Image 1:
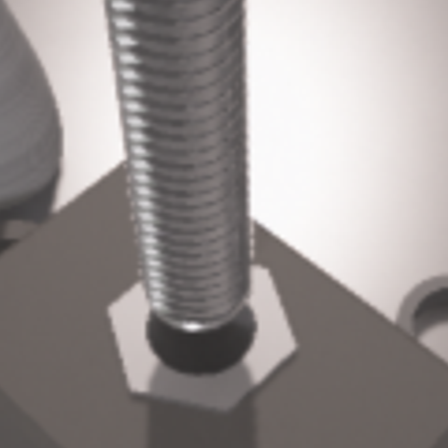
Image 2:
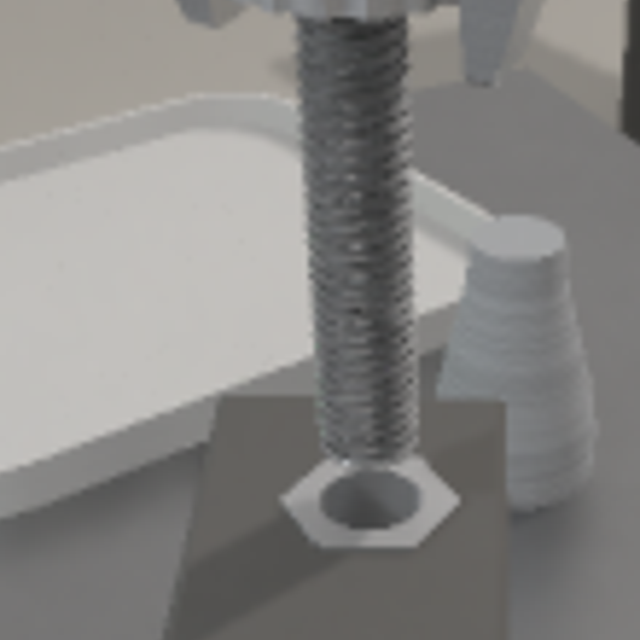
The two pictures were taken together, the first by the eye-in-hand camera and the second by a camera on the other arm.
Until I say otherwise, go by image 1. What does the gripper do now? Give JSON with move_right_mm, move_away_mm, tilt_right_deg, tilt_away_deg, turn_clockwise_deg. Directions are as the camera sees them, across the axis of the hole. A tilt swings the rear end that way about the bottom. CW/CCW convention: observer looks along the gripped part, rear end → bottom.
{"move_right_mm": 0.1, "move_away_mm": -0.2, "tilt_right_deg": 0, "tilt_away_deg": 0, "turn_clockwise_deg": 0}
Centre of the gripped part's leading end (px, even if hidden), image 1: (197, 286)
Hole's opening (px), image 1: (201, 327)
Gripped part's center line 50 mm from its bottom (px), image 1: (178, 34)
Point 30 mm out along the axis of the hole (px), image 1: (192, 207)
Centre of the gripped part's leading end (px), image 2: (369, 444)
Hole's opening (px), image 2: (370, 499)
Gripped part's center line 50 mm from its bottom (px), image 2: (356, 151)
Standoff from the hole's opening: 10.8 mm
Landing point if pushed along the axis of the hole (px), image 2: (371, 498)
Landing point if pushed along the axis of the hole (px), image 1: (200, 326)
